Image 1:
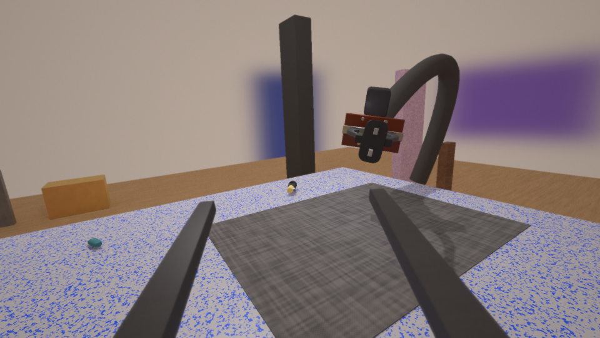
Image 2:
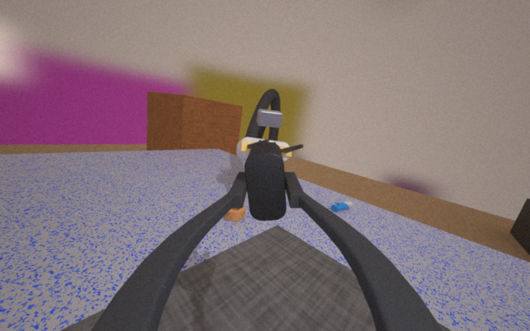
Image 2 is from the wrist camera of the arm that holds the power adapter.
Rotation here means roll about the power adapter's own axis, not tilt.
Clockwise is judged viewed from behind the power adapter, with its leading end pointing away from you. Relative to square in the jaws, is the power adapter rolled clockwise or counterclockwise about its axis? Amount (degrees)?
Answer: 4.3 deg counterclockwise
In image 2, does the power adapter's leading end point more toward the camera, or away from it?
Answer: Away
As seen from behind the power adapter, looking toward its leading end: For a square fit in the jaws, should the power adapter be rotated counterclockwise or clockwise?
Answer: Clockwise
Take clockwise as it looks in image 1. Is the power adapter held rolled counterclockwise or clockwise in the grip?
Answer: Clockwise
